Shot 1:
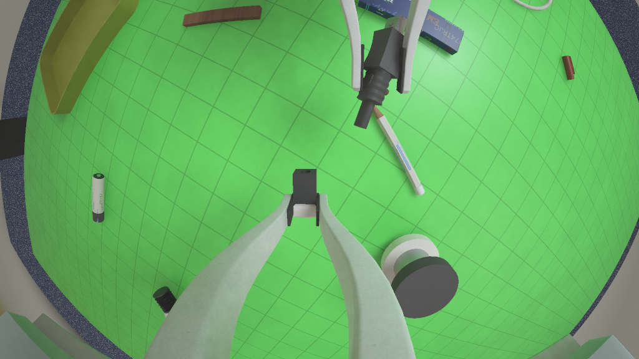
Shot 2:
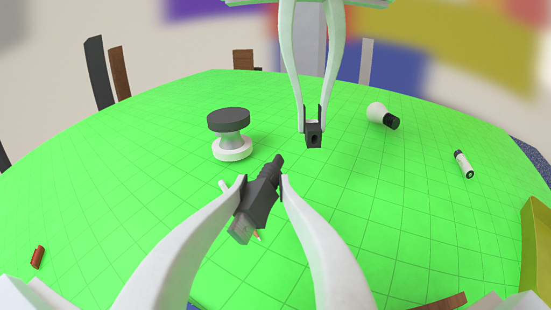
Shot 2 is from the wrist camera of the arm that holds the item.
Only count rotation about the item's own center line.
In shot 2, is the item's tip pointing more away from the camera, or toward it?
Away

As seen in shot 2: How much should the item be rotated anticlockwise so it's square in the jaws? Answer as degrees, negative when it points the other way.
-31

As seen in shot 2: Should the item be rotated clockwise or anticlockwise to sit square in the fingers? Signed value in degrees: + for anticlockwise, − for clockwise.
-31
